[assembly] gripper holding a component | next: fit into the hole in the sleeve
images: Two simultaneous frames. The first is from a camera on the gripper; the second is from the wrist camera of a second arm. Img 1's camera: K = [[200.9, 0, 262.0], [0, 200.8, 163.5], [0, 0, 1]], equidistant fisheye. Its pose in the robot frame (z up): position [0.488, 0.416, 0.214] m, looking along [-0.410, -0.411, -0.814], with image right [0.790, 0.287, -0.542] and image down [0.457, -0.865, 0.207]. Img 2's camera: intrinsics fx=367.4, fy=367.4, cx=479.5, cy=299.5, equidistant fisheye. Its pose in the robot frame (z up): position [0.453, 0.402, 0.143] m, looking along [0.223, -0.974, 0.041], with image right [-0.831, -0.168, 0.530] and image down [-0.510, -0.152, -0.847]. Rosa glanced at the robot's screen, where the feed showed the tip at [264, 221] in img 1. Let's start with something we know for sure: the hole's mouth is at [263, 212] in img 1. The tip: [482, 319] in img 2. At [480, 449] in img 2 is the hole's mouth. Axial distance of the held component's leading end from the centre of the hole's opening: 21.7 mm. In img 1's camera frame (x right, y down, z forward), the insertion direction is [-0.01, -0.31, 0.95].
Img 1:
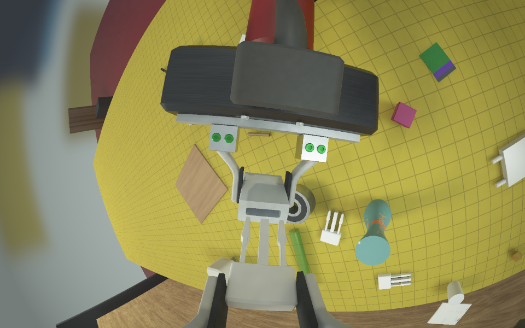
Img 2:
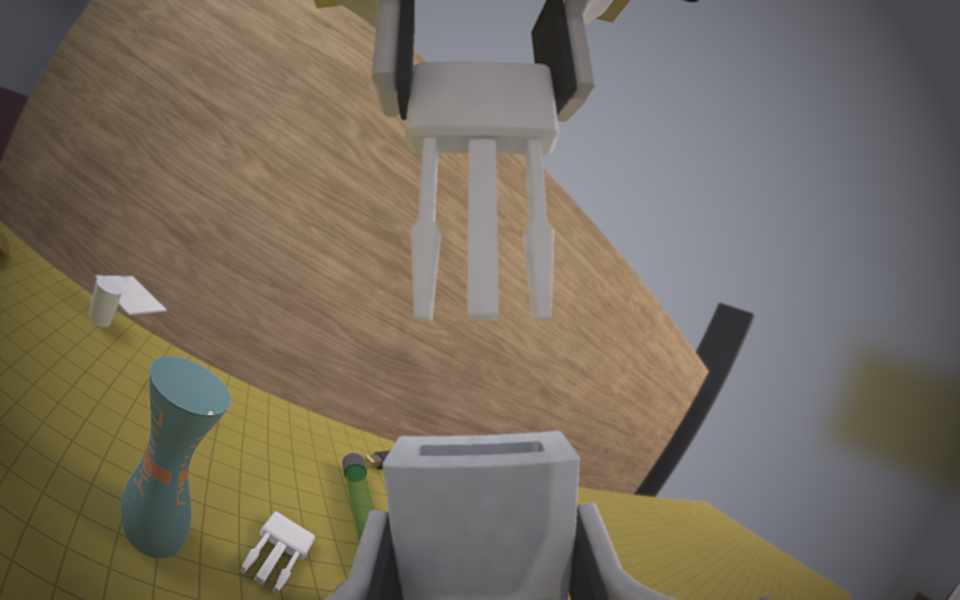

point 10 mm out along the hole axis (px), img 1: [263, 222]
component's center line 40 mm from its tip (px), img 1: [261, 297]
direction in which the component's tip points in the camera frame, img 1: [0.03, -0.44, 0.90]
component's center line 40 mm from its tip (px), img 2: [481, 87]
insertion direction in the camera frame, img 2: [0.03, 1.00, -0.03]
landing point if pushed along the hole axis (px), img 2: [487, 470]
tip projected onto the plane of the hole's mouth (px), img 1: [263, 200]

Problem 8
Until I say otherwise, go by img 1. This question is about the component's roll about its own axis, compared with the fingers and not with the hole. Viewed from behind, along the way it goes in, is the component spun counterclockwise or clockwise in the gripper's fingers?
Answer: clockwise

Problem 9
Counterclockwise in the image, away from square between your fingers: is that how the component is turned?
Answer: No

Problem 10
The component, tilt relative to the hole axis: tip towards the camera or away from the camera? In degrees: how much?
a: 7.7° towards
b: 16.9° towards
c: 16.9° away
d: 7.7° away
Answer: a

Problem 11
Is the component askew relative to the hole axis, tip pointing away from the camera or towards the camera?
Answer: towards

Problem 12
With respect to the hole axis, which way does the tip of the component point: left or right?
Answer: right

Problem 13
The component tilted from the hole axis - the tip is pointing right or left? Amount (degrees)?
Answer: right, 3.1°

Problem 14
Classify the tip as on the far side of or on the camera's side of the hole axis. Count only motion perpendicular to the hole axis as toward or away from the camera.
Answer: camera's side

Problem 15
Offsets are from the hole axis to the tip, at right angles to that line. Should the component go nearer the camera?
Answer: No

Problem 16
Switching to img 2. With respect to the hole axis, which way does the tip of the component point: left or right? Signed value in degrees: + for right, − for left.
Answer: -1.8
